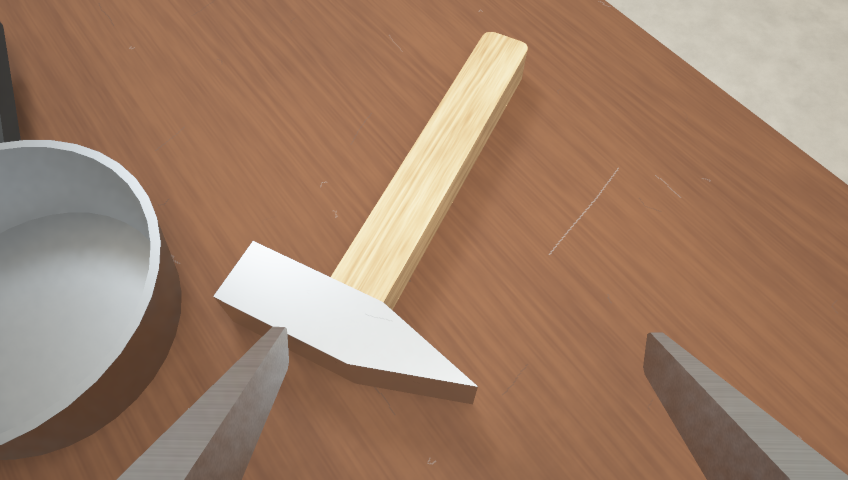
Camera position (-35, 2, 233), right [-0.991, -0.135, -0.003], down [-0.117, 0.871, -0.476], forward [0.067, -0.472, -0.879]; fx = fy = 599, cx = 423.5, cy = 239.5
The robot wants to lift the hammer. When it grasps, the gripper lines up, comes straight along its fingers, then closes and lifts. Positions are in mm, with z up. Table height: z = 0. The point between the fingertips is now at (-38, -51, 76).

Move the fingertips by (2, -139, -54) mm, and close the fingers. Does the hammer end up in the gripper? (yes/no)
no

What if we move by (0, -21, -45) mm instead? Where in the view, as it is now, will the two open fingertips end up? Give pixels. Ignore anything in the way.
(328, 329) and (601, 333)

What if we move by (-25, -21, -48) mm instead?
(397, 340) and (670, 344)

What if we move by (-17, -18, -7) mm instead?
(363, 301) and (693, 305)

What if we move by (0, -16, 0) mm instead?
(302, 290) and (642, 295)

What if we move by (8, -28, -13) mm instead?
(294, 268) and (602, 273)

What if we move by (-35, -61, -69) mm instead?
(438, 269) and (671, 273)
